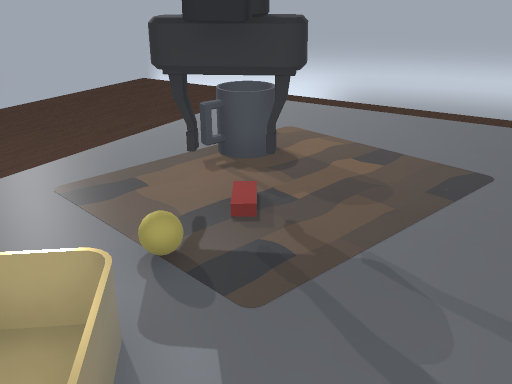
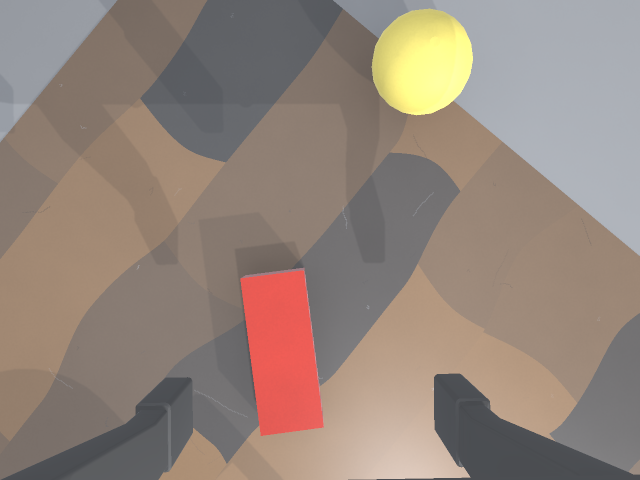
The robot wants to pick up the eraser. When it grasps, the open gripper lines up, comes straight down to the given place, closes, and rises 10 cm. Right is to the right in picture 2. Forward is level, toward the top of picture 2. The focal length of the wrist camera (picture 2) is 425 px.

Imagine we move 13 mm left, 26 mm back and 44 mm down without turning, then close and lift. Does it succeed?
Yes

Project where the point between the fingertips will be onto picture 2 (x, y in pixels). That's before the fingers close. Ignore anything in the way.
[279, 425]

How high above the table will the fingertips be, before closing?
10 mm
